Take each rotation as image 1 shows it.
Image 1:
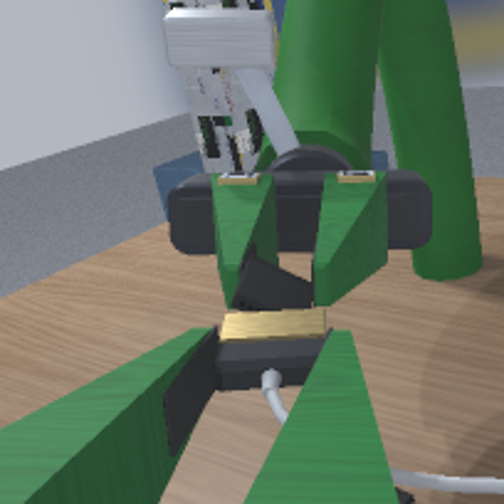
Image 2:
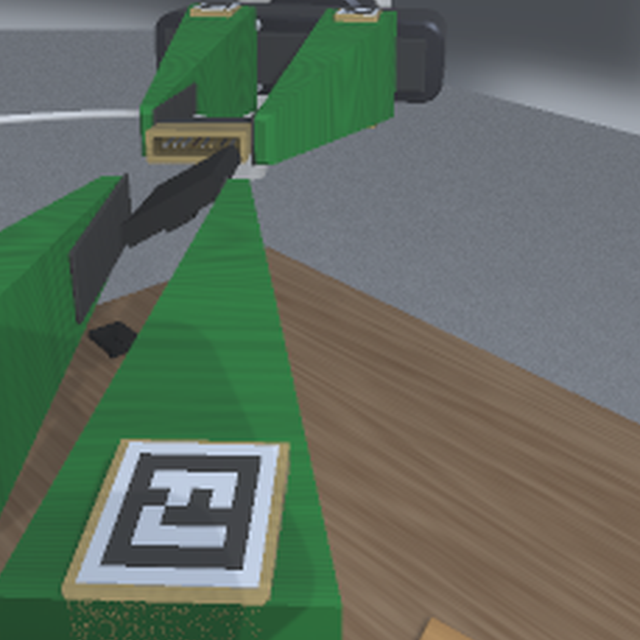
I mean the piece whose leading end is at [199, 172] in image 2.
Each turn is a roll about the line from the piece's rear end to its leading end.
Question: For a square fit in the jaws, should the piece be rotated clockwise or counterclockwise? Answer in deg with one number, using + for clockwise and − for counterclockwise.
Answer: -31
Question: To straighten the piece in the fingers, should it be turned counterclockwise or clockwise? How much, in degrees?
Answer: 31° counterclockwise
